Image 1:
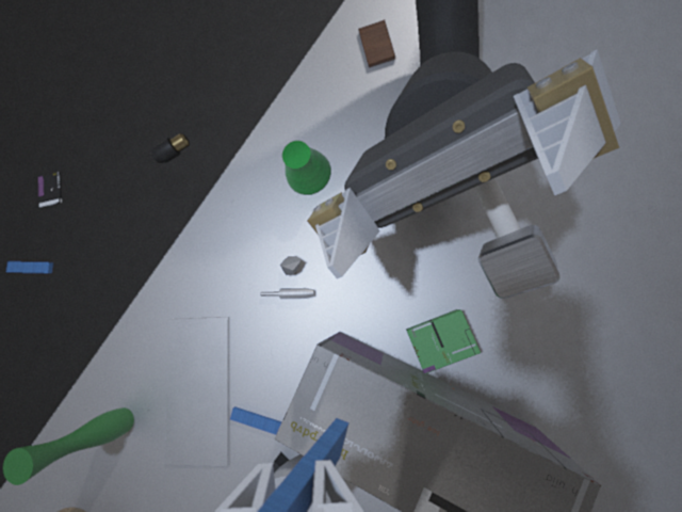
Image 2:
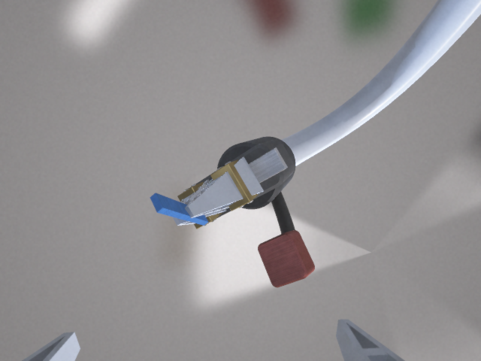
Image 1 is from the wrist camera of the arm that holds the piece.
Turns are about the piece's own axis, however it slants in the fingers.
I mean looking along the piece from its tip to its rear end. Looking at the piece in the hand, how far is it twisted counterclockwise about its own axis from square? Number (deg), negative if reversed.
+17.5
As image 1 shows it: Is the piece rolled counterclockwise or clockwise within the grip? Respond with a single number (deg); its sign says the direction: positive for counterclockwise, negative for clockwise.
-17.5
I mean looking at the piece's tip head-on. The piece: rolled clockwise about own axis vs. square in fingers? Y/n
No
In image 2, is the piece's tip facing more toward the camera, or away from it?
Toward
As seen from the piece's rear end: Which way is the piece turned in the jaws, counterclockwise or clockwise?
Clockwise
